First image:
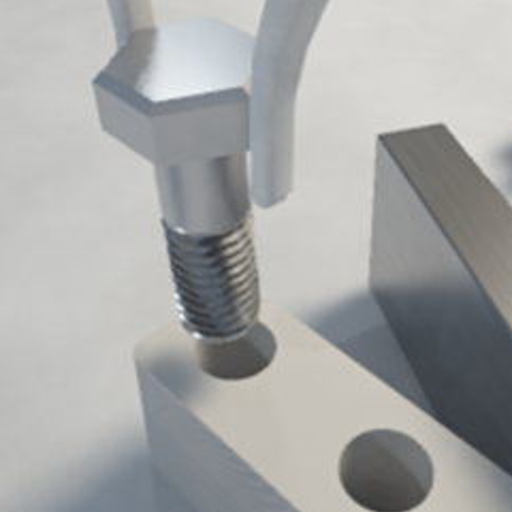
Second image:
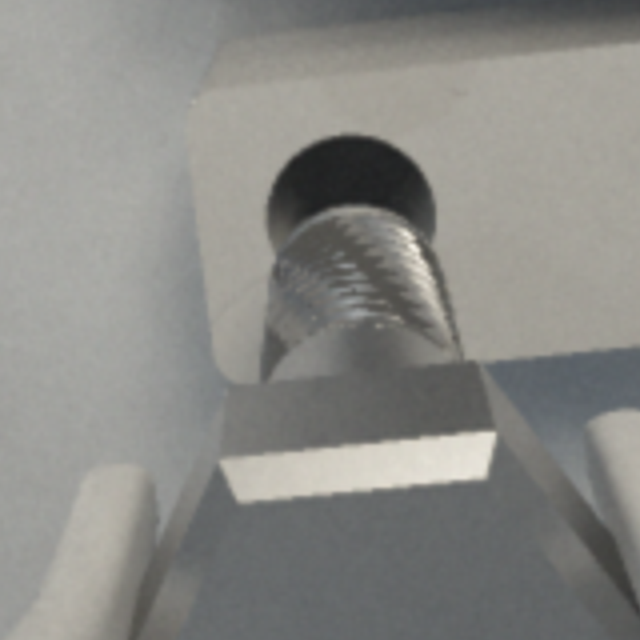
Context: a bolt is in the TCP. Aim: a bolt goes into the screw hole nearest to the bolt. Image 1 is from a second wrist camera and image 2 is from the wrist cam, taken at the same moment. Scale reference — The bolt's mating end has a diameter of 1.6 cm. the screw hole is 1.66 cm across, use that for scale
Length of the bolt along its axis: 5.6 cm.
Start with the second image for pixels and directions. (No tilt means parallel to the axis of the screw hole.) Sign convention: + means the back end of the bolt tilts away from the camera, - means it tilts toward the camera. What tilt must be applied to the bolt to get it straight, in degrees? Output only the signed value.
-3
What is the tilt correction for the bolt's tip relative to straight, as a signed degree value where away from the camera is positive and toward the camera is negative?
+3°
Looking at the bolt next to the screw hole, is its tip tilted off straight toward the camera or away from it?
Its tip is tilted off toward the camera.
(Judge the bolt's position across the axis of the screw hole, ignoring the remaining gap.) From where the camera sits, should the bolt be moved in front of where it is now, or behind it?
in front
